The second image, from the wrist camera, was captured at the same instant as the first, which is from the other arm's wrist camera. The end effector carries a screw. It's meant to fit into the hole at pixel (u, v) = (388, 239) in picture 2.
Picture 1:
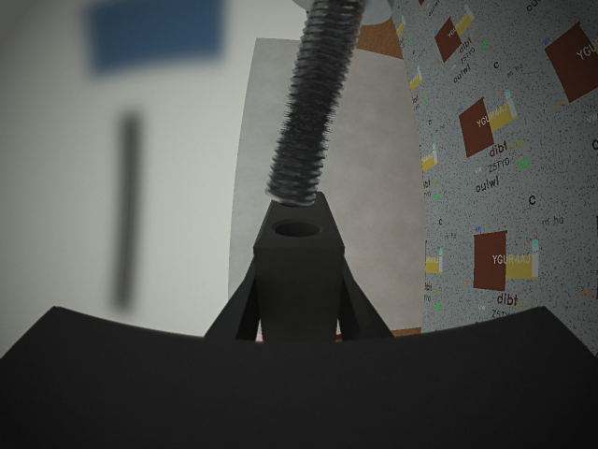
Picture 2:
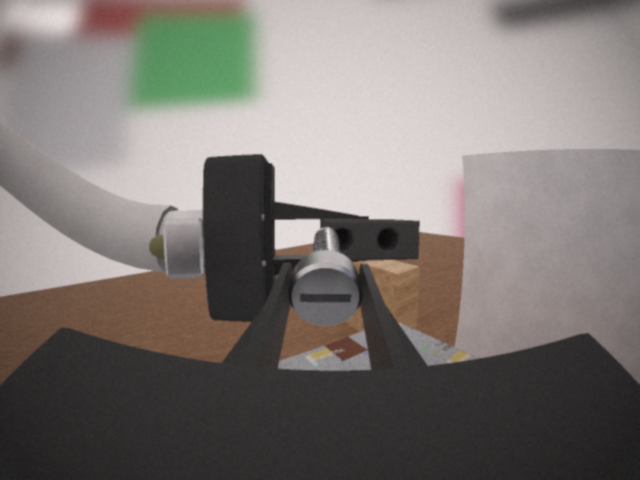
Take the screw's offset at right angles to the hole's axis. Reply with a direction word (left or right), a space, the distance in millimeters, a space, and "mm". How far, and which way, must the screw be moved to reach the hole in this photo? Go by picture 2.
right 47 mm
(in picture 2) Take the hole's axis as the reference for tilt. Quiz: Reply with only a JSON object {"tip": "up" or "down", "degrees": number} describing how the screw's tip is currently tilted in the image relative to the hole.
{"tip": "up", "degrees": 14}
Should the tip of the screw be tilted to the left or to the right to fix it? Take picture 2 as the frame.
The tip should be tilted to the left.
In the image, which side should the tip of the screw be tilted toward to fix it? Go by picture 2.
Left
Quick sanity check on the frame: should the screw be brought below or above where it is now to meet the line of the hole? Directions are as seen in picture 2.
Below
